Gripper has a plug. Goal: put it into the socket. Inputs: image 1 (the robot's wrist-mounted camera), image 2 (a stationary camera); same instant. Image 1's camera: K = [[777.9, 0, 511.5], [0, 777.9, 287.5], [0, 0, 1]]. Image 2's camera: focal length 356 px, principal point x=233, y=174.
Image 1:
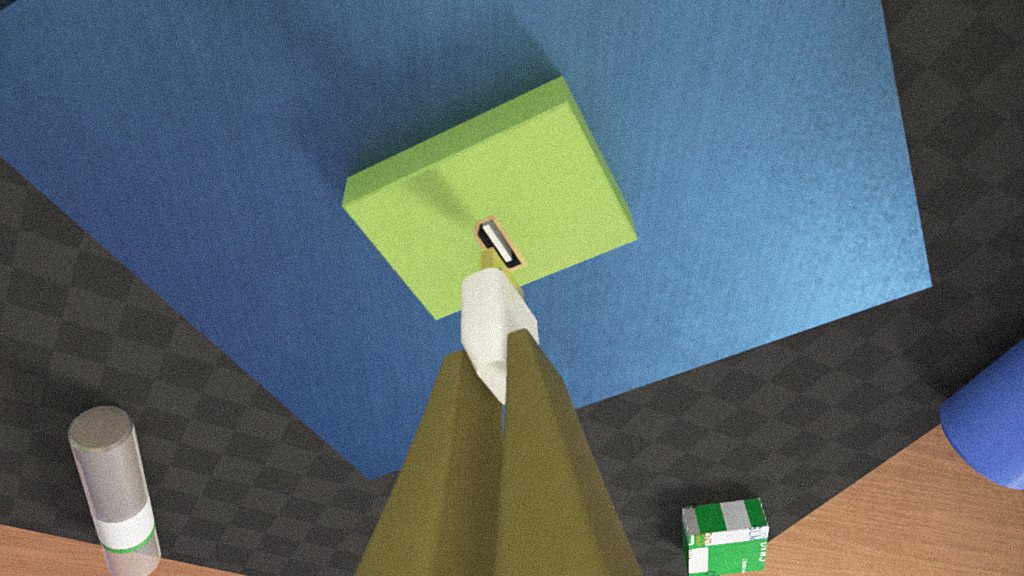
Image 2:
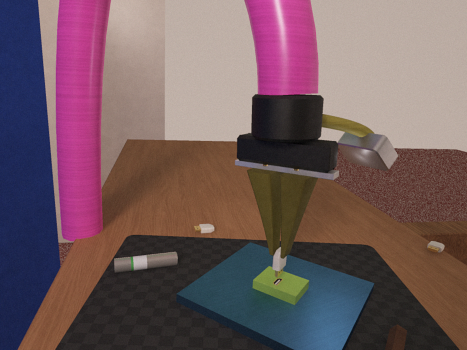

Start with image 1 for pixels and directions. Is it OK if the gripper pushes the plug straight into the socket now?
Yes. It's lined up and straight, so guide it straight in.
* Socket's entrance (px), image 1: x=497, y=246
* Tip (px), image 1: x=498, y=272
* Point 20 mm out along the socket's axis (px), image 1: x=500, y=309
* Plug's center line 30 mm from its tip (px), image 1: x=503, y=382
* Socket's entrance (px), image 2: x=277, y=281
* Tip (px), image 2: x=278, y=274
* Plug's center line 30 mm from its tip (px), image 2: x=280, y=249
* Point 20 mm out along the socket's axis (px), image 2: x=279, y=265
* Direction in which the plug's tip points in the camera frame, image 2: [-0.05, 0.96, 0.27]
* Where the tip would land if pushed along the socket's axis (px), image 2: x=277, y=281
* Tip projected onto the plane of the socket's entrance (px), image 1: x=497, y=245

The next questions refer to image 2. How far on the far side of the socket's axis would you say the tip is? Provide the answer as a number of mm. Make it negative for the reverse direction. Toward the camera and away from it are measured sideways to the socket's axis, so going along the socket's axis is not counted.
0
